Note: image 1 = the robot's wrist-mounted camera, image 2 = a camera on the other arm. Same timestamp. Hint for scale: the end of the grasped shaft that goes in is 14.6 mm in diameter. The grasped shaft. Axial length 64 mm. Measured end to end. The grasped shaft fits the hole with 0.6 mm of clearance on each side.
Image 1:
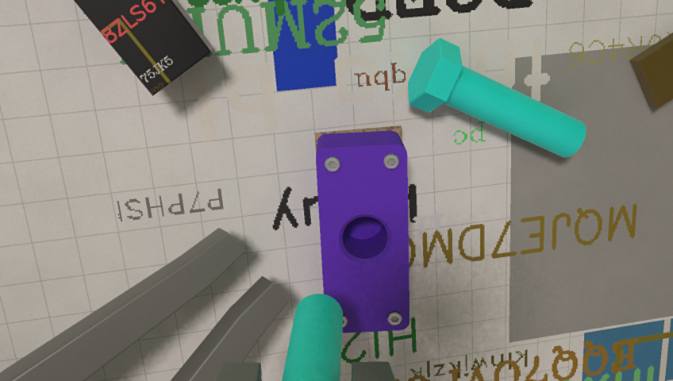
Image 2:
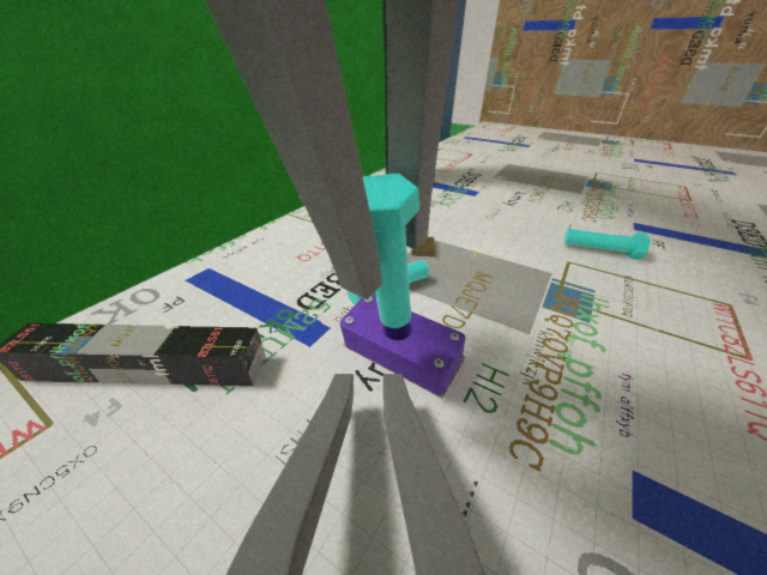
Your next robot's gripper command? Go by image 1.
Tilt the grasped shaft's back end 2° right, pivoting on its tip. Shift the grasped shaft 16.2 mm right and 10.4 mm to the near side. Then push it straight in.
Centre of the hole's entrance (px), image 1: [365, 239]
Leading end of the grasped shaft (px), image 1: [318, 315]
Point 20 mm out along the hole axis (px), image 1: [368, 262]
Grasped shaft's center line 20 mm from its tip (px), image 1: [314, 351]
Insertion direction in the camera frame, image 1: [-0.01, -0.30, 0.95]
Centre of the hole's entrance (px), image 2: [398, 328]
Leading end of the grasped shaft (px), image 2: [395, 315]
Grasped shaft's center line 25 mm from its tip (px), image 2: [390, 277]
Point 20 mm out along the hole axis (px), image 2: [396, 304]
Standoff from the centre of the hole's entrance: 33.7 mm
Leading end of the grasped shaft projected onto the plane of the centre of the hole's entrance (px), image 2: [398, 356]
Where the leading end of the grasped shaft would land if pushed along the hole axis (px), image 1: [320, 268]
